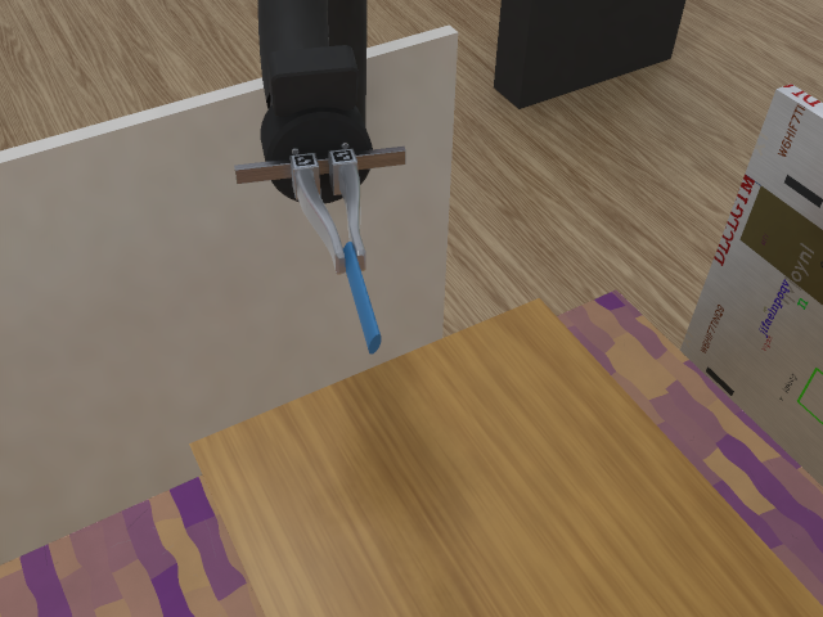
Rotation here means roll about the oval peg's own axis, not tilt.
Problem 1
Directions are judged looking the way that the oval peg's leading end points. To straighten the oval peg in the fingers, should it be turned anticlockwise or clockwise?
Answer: Clockwise
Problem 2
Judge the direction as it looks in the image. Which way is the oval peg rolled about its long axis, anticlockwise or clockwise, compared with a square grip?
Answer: Clockwise
